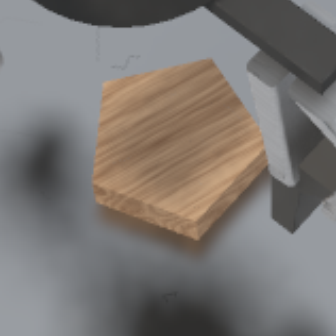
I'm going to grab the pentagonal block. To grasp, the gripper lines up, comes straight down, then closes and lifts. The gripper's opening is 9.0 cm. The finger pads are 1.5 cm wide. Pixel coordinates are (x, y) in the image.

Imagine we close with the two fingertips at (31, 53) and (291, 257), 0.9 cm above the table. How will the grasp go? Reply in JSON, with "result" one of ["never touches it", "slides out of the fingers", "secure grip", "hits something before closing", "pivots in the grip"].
{"result": "secure grip"}
